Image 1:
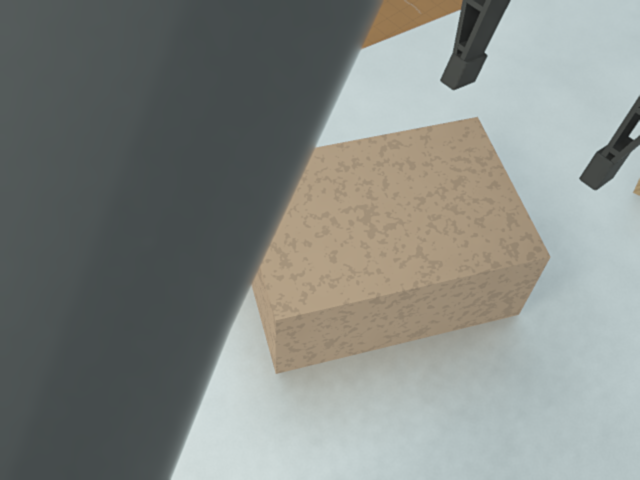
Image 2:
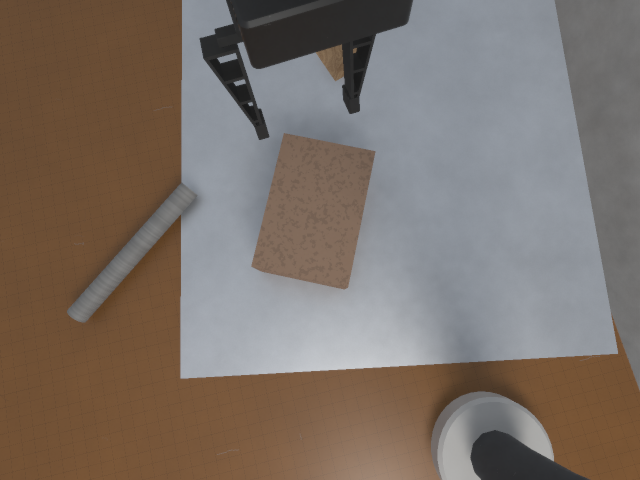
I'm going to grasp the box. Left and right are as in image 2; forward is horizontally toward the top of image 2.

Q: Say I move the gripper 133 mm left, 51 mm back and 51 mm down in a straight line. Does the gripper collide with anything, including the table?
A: Yes.
